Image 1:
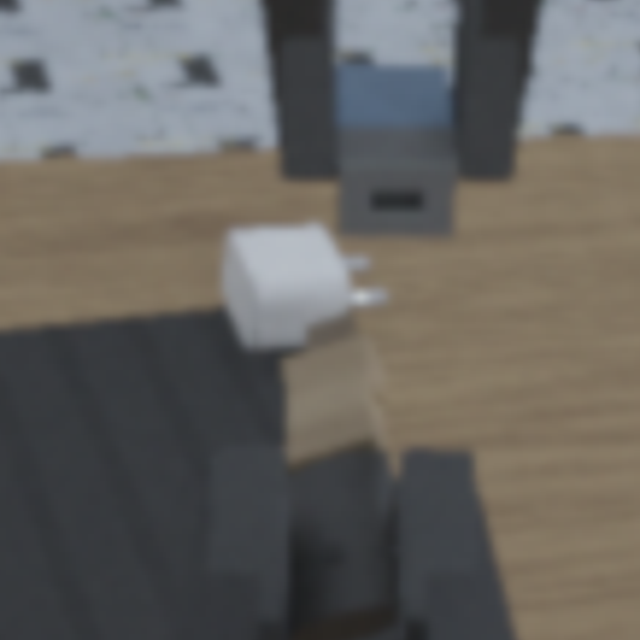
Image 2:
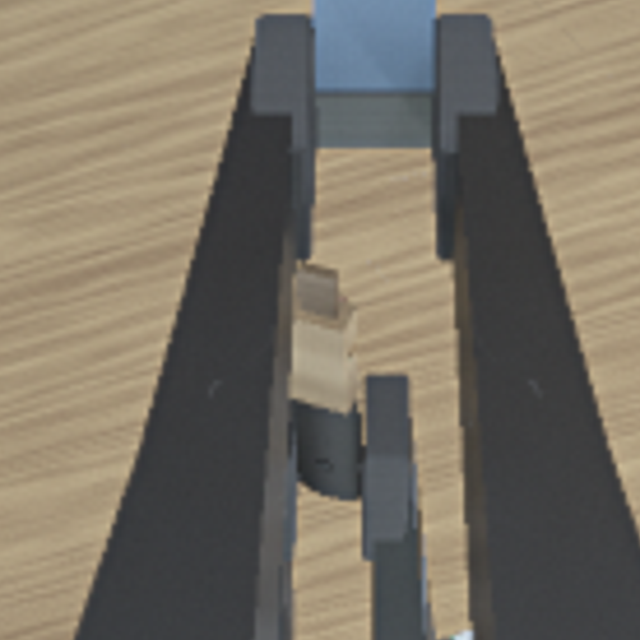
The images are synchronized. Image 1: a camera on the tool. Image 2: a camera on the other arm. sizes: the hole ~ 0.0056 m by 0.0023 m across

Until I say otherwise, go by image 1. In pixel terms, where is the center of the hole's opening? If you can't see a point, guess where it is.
[397, 202]
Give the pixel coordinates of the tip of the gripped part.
[332, 323]
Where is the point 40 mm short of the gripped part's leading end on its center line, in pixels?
[344, 601]
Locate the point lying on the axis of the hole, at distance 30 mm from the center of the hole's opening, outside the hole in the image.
[406, 362]
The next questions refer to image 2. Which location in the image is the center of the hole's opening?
[374, 124]
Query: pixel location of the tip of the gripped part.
[317, 270]
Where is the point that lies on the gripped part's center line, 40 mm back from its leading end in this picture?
[330, 472]
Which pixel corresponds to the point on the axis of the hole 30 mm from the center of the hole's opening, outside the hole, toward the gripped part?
[374, 308]
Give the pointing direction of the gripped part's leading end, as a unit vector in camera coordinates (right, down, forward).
[-0.02, -0.79, -0.62]
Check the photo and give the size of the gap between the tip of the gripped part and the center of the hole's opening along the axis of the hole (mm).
23.3 mm
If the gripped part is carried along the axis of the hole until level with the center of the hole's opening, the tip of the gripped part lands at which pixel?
[312, 124]
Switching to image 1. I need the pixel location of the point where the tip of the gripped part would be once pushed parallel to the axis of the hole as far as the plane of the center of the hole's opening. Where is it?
[331, 202]
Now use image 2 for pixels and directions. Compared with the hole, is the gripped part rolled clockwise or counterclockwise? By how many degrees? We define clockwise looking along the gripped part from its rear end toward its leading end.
Hard to tell from this view: somewhere between 4.0 degrees counterclockwise and 38.0 degrees counterclockwise. A closer look or another angle would help.
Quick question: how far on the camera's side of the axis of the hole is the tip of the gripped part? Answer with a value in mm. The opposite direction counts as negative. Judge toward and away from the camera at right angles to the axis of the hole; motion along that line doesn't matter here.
-0.2
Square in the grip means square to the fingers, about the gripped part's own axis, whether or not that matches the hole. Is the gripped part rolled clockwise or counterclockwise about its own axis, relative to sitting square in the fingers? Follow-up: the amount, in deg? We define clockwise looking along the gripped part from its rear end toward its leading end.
Hard to tell from this view: somewhere between 5.0 degrees counterclockwise and 39.0 degrees counterclockwise. A closer look or another angle would help.
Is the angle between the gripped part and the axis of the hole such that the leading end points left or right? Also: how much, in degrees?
Left, 1.3 degrees
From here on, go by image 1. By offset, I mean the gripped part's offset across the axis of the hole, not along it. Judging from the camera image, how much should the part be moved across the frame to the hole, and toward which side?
7.0 mm toward the right
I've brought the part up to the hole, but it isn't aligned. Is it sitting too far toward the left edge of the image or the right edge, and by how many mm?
The left edge, 7.0 mm
